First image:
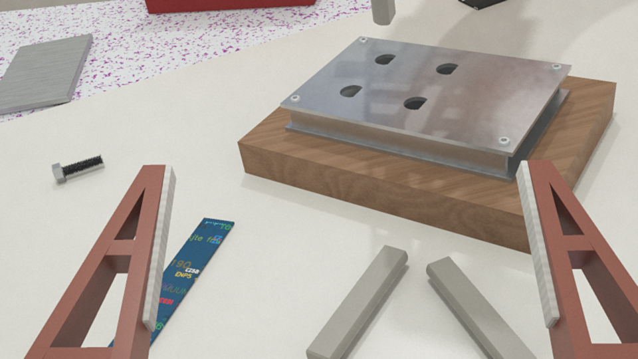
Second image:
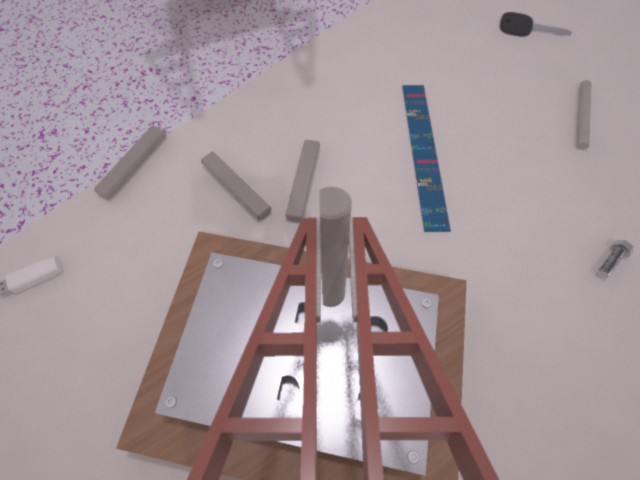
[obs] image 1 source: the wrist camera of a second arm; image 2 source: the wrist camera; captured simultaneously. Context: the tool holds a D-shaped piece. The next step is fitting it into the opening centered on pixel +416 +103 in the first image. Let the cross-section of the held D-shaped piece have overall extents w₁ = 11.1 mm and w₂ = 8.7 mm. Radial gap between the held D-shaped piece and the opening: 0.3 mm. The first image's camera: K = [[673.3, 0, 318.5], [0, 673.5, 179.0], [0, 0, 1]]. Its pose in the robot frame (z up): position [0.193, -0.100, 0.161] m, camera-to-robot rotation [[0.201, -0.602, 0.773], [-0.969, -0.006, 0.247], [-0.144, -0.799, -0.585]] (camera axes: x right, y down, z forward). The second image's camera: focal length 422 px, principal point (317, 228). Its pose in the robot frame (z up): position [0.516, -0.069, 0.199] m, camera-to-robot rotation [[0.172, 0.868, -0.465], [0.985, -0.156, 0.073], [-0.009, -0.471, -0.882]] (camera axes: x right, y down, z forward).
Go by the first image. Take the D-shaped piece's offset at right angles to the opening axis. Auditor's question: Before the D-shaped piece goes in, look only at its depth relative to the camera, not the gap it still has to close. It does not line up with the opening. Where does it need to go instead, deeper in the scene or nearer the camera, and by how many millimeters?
Nearer the camera, 7 mm

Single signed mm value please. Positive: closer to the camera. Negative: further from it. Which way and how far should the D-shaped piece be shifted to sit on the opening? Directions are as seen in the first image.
7

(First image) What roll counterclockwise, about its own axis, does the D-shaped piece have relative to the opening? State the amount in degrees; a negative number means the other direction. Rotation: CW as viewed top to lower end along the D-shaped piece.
11.6

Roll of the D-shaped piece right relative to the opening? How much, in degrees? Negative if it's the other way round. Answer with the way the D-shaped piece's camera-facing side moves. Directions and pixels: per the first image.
11.6

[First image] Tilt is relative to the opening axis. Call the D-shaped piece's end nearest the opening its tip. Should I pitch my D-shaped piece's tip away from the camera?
No.

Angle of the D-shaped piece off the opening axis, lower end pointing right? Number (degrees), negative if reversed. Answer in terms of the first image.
1.1

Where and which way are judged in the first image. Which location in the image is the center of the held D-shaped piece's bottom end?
(386, 19)

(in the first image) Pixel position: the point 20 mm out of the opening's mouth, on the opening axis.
(413, 63)

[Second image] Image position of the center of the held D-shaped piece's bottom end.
(330, 294)

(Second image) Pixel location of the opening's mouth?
(303, 313)

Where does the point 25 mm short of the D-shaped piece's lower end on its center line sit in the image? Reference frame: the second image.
(330, 263)

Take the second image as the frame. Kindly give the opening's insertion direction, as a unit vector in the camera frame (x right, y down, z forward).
[0.01, 0.47, 0.88]

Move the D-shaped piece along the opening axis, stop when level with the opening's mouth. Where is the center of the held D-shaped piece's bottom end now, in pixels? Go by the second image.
(329, 321)

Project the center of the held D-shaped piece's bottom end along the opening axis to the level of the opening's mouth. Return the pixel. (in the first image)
(393, 97)

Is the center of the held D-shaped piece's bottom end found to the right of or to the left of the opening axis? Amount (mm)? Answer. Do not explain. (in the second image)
right, 12 mm

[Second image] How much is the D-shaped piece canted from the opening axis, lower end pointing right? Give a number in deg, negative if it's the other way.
0.5
